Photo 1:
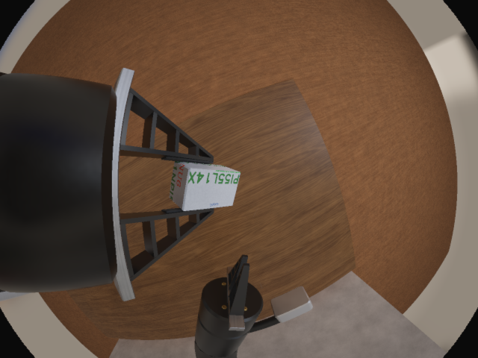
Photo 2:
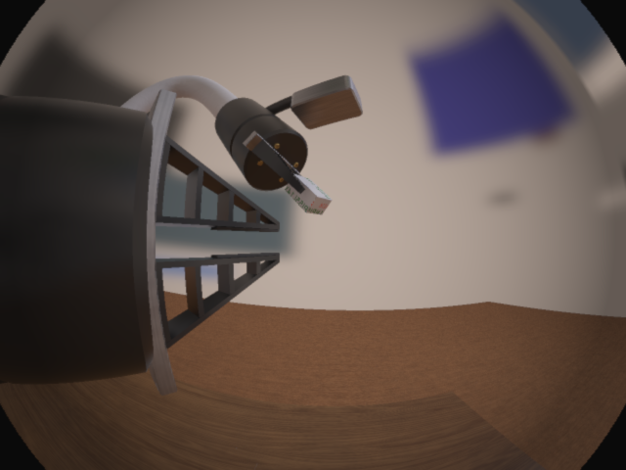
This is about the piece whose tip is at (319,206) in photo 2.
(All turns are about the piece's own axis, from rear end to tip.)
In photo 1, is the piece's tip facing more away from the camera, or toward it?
Away

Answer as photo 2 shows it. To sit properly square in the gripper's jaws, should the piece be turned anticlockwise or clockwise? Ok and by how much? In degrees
18.6 deg clockwise

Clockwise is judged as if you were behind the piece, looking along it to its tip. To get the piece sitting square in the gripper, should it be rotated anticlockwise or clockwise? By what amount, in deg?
18.6 deg anticlockwise
